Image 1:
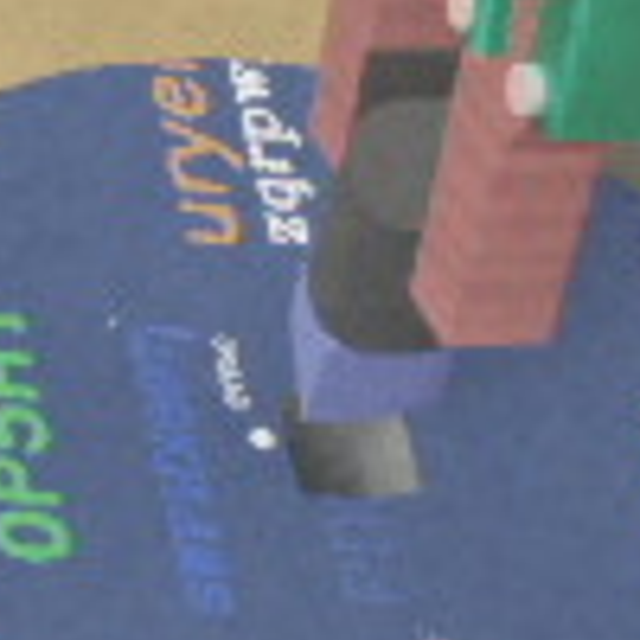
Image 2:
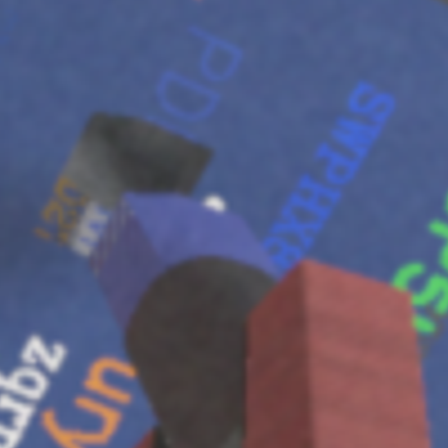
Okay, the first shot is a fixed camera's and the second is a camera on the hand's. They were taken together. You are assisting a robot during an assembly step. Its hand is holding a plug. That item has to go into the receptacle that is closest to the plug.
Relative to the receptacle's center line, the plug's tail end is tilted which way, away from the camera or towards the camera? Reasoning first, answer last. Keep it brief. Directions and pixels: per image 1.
Tip at (364, 365)
30 mm back along its center line: (414, 218)
If it were straight, that would be at (500, 180)
The difference has a component of 66.2 px towards the camera
At about 6.78 px/mm, that's 66.2 / 6.78 = 9.8 mm
Its tail end leans asin(9.8 / 30) = 19° that way, so its tip points away from the camera
=> towards

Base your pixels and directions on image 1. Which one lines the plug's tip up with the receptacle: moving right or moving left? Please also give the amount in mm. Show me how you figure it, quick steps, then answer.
Tip at (364, 365), receptacle at (349, 447)
Gap along the axis ≈ 13.0 mm
Pushed straight in, it lands at (308, 441)
Its miss has a component of 36.7 px left
Scale that way ≈ 9.73 px/mm
Offset = 36.7 / 9.73 = 3.8 mm
=> right, 3.8 mm

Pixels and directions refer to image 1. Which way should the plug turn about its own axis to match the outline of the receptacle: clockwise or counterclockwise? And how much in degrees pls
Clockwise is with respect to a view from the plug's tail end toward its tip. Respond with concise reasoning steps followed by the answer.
Across its tip, its midline runs from (295, 368) to (431, 362)
Matched to the receptacle, that would run from (296, 371) to (431, 359)
So it's rolled about 3° clockwise
=> counterclockwise, 3°

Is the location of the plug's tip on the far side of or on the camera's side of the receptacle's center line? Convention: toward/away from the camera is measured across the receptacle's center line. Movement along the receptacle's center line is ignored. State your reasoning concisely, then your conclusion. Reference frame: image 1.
Image 1: tip at (364, 365), receptacle at (349, 447)
Image 2: tip at (160, 244), receptacle at (134, 169)
Let g be the gap along the axis, d the offset away from image 1's camera, and s the offset to the right in image 1
s ≈ -3.8 mm
In image 1 it looks 7.5 mm out along the axis: 0.72 g + 0.69 d = 7.5
In image 2 it looks 4.5 mm across the axis (right is positive): -0.81 d - 0.59 s = 4.5
Solving: g = 13.1 mm, d = -2.8 mm
=> camera's side

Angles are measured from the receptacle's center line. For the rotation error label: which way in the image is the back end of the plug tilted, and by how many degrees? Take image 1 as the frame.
Left, 8°

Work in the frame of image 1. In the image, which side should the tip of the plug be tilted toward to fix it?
Left
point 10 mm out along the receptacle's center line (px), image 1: (392, 389)
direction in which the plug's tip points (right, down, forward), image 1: [-0.28, 0.56, 0.78]
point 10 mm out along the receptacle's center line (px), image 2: (125, 211)
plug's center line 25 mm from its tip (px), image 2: (235, 374)
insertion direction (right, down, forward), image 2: [-0.01, -0.47, 0.88]
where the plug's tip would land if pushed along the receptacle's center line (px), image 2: (170, 187)
